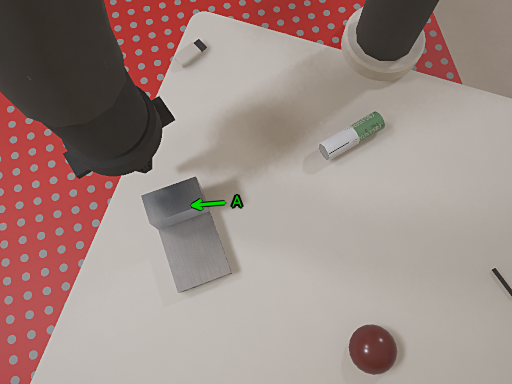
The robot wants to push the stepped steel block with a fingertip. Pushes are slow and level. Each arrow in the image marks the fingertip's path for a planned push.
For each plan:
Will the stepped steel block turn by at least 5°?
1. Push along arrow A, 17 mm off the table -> Yes
